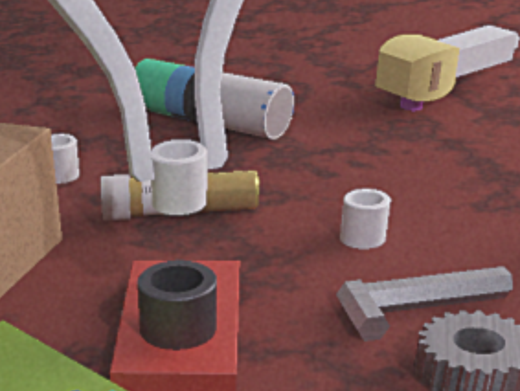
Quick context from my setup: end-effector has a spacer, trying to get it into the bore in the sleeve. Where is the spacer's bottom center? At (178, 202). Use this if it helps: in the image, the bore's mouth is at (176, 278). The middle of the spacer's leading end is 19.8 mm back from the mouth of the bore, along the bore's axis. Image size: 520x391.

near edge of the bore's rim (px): (177, 292)
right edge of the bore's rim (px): (203, 277)
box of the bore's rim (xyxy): [150, 265, 203, 292]
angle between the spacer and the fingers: 23 degrees
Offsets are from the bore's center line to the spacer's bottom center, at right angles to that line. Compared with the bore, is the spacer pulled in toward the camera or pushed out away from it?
Pushed out
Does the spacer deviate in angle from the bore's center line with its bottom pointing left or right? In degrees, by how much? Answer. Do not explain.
0 degrees
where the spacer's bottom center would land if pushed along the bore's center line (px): (179, 268)
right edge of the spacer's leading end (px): (206, 200)
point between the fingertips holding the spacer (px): (179, 174)
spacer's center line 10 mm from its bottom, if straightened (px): (178, 166)
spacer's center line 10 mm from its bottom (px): (178, 166)
